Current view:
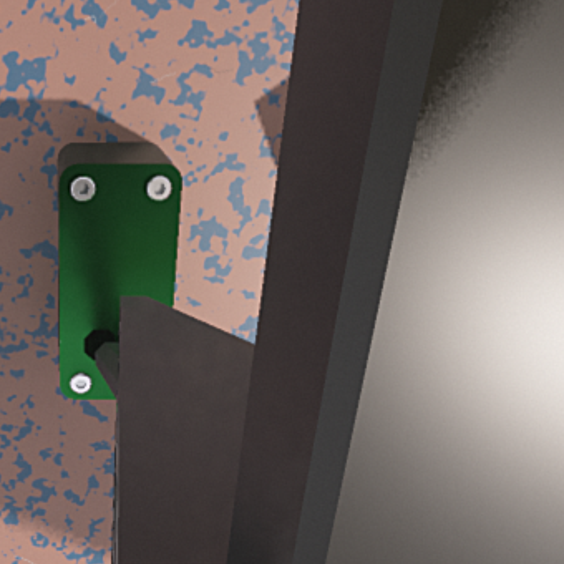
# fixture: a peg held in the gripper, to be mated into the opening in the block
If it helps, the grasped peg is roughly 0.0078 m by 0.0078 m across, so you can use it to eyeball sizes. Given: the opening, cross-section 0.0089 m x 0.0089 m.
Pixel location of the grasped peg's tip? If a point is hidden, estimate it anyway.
(110, 358)
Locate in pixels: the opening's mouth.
(100, 345)
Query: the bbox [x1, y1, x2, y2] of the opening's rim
[83, 328, 118, 360]
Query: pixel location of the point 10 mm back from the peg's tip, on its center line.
(114, 361)
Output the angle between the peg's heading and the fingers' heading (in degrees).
20
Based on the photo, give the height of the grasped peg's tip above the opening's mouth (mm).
5
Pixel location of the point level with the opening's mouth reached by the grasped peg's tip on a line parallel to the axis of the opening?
(109, 349)
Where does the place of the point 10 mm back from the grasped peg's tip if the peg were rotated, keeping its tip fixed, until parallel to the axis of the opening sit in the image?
(114, 376)
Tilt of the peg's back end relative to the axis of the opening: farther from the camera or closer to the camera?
Closer
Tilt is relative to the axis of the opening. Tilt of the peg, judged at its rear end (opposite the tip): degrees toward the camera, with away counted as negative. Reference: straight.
20°
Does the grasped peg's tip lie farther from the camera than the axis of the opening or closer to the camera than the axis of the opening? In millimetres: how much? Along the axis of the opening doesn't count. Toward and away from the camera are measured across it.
2 mm farther
